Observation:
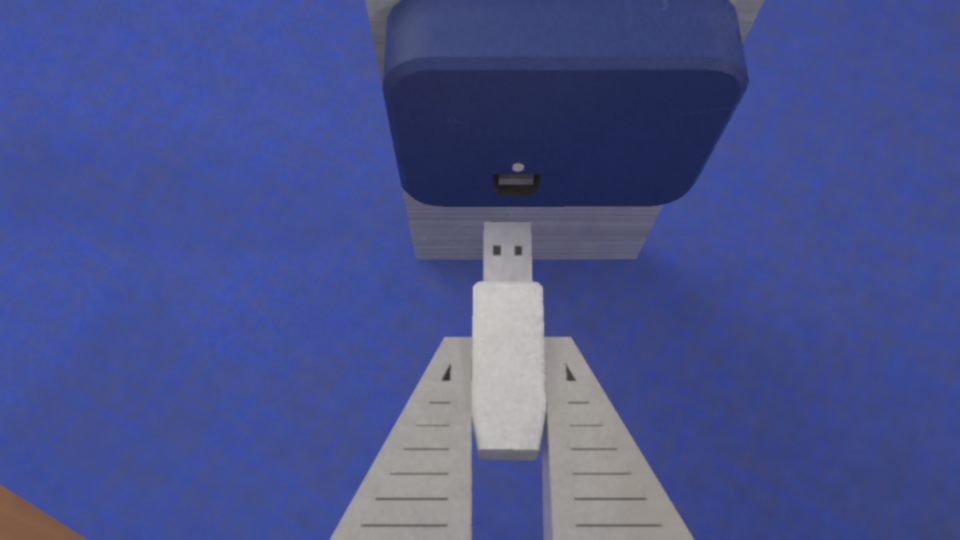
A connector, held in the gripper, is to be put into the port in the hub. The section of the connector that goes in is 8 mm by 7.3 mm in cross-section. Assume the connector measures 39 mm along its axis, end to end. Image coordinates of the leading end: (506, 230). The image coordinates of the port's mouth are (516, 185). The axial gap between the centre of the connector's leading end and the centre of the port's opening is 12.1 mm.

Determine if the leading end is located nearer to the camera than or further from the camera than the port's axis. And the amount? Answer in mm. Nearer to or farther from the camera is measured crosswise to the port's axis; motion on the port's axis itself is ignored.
5.6 mm nearer

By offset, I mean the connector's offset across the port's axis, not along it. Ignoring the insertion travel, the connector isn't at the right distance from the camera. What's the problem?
It's too close to the camera.

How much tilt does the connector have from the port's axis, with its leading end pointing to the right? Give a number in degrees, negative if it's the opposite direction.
1

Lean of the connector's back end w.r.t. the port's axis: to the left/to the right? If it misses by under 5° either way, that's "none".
none

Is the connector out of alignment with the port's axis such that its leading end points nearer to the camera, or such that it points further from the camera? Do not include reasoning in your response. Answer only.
Further

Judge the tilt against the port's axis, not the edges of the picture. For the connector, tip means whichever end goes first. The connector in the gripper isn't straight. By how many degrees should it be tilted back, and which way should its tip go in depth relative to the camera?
2°, tip toward the camera

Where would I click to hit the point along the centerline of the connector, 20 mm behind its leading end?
(507, 339)

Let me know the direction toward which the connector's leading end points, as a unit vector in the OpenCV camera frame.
[0.01, -0.91, 0.42]

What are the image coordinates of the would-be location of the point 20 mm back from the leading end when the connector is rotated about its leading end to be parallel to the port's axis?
(508, 340)

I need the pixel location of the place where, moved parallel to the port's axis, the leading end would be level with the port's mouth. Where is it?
(505, 170)
